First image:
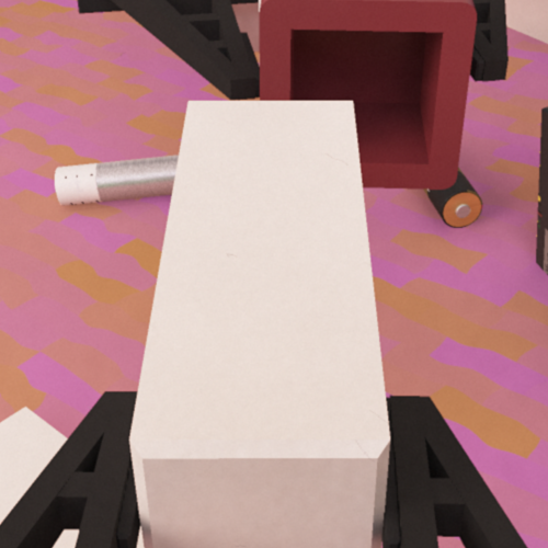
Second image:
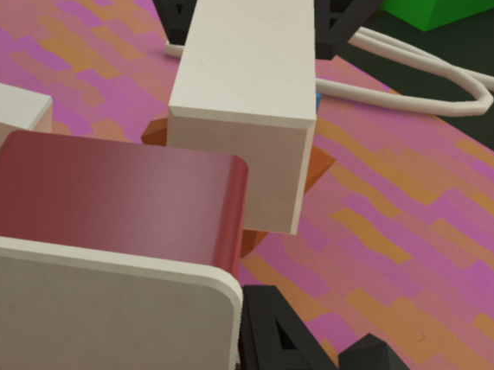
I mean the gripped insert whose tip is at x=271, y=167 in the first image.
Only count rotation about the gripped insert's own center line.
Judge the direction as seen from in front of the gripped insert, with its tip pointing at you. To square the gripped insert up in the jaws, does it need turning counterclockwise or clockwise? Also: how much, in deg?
0°
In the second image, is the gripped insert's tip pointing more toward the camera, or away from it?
Toward
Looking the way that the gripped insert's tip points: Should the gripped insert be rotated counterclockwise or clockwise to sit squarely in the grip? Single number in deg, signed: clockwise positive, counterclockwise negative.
0
